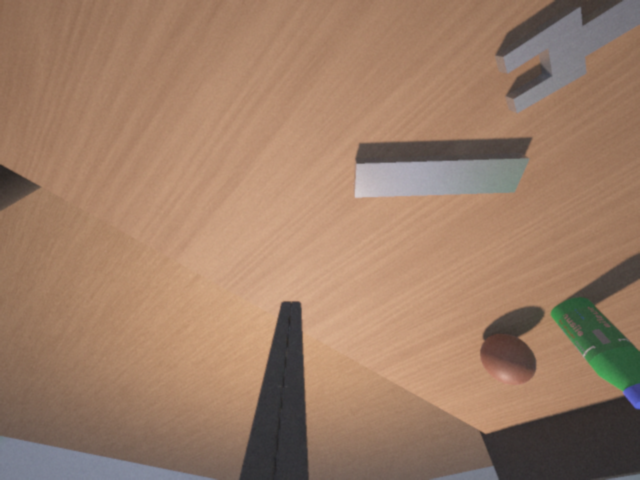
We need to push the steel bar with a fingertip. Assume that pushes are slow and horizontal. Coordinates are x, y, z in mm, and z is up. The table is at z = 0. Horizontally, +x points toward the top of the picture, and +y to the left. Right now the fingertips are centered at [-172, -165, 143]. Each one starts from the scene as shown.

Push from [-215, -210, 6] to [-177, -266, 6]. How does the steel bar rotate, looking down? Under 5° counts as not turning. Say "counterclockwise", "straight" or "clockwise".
clockwise

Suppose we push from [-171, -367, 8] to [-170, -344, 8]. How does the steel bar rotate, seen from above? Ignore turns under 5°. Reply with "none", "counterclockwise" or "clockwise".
none

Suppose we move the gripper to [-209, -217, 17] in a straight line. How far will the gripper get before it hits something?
All the way
